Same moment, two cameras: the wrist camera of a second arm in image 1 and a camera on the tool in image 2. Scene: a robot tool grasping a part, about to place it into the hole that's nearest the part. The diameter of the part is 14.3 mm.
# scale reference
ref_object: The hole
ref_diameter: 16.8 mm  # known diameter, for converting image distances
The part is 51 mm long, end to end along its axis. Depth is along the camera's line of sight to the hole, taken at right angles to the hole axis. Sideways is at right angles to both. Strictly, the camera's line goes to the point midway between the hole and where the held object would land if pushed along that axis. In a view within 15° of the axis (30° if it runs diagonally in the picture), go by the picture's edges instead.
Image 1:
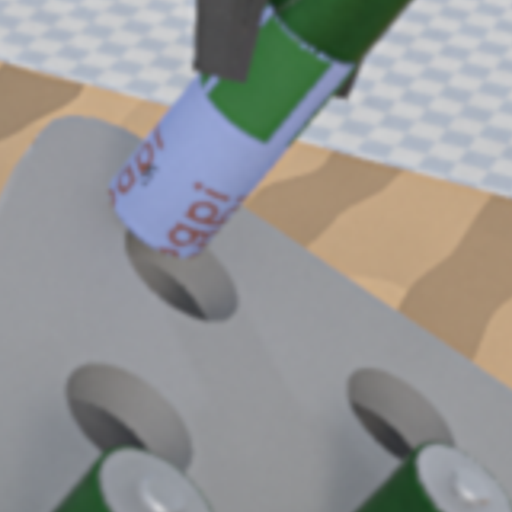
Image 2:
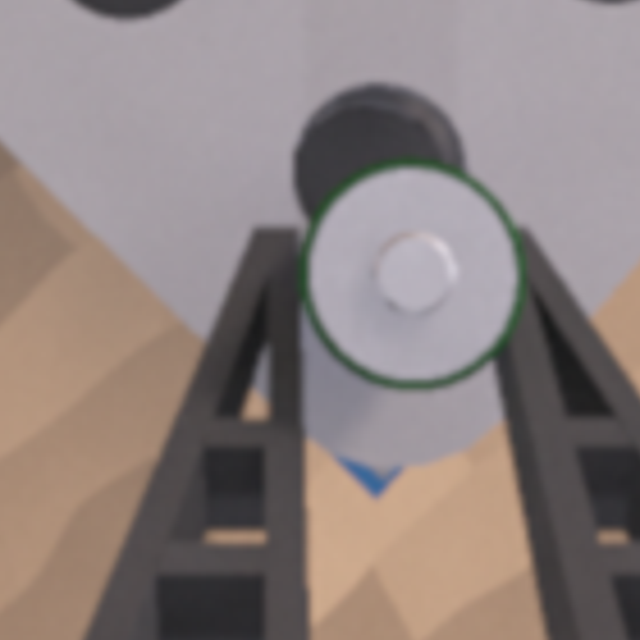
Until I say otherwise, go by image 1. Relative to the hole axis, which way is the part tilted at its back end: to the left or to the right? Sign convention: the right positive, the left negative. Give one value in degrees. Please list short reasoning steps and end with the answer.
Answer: Tip at [155, 217]
30 mm back along its center line: [296, 46]
If it were straight, that would be at [293, 45]
The difference has a component of 2.7 px to the right
At about 8.45 px/mm, that's 2.7 / 8.45 = 0.3 mm
Its back end leans asin(0.3 / 30) = 1° that way, so its tip points to the left
Final answer: 1
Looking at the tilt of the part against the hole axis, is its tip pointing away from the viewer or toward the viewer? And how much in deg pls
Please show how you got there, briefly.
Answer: Tip at [155, 217]
30 mm back along its center line: [296, 46]
If it were straight, that would be at [293, 45]
The difference has a component of 1.4 px away from the viewer
At about 3.5 px/mm, that's 1.4 / 3.5 = 0.4 mm
Its back end leans asin(0.4 / 30) = 1° that way, so its tip points toward the viewer
Final answer: Toward, 1°
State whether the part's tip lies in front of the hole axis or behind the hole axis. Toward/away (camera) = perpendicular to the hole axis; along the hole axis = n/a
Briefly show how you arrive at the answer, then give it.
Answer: Tip at [155, 217], hole at [181, 270]
Gap along the axis ≈ 0.3 mm
Pushed straight in, it lands at [154, 219]
Its miss has a component of 22.8 px away from the viewer
Scale that way ≈ 4.01 px/mm
Offset = 22.8 / 4.01 = 5.7 mm
Final answer: Behind
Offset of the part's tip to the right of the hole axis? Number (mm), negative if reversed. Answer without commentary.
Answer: -6.7
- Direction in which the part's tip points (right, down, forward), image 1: [-0.52, 0.67, 0.53]
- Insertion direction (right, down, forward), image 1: [-0.51, 0.67, 0.54]
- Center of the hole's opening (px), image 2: [379, 170]
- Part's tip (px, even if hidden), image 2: [375, 265]
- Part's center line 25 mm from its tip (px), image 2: [390, 268]
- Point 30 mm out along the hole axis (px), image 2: [405, 151]
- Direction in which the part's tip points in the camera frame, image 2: [0.02, 0.21, 0.98]
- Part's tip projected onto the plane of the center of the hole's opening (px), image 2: [375, 265]
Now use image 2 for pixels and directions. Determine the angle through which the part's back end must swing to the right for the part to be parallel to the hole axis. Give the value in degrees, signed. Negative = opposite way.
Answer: 1
